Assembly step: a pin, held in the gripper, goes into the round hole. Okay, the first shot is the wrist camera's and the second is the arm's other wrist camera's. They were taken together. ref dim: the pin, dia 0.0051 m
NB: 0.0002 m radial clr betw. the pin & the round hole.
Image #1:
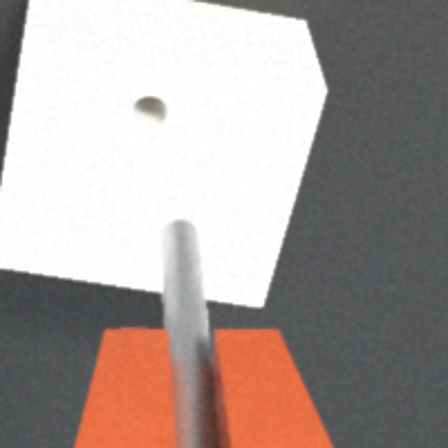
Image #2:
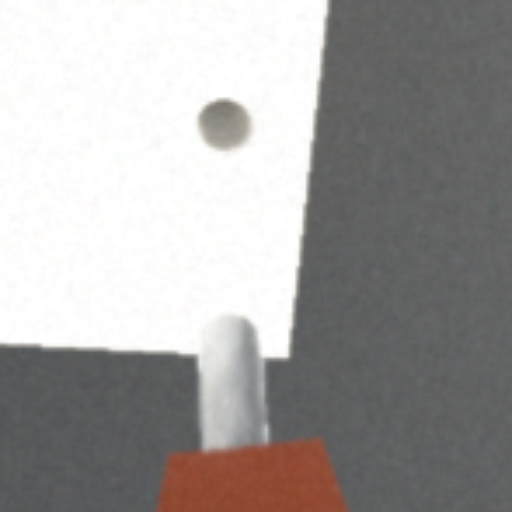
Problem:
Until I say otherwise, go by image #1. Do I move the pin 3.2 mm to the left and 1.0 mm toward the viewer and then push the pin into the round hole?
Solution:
Yes. It's already straight, so go ahead.
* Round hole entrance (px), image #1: (149, 114)
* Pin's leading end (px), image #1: (179, 235)
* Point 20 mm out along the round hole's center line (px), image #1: (152, 178)
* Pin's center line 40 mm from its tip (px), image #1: (194, 438)
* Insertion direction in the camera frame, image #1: [0.00, -0.56, 0.83]
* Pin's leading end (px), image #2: (229, 339)
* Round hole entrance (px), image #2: (222, 126)
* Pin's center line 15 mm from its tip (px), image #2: (234, 440)
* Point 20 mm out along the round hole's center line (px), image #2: (229, 225)
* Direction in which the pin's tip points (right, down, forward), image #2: [0.01, -0.55, 0.83]
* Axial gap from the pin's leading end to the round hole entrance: 33.6 mm
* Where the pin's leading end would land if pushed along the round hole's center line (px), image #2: (218, 158)
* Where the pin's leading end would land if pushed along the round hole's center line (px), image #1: (170, 118)
